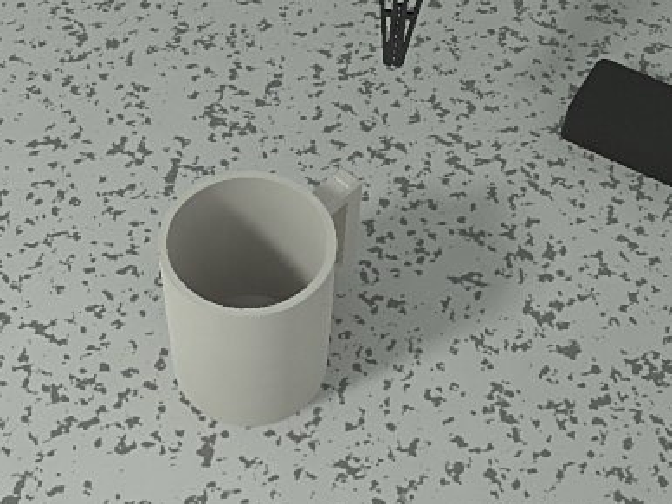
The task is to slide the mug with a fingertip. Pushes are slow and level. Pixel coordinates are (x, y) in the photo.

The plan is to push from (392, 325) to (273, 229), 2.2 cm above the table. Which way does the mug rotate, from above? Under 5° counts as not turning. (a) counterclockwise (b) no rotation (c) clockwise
a
